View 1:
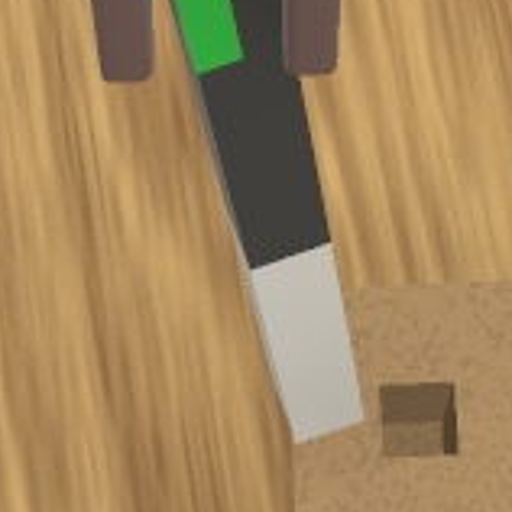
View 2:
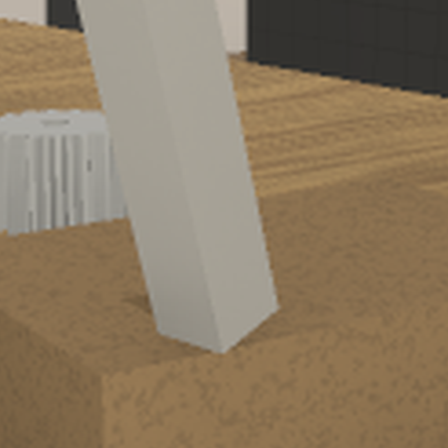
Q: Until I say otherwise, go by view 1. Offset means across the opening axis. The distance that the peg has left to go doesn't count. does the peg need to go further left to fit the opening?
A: no

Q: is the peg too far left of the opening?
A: yes

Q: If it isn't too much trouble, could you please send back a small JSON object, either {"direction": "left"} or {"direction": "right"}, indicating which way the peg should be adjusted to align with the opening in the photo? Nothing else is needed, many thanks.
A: {"direction": "right"}

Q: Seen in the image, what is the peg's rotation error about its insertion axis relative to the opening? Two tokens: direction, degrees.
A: anticlockwise 17

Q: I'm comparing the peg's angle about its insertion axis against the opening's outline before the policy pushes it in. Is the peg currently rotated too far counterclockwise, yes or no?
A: Yes.

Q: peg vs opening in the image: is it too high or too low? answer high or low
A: high

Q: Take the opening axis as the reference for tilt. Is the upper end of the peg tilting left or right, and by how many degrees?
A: Left, 6 degrees

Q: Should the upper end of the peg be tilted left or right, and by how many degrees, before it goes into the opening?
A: Right, 6 degrees

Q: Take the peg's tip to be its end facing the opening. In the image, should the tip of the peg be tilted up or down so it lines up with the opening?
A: up

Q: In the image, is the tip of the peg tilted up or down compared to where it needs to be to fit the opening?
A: down

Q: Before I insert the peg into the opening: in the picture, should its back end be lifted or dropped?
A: Dropped
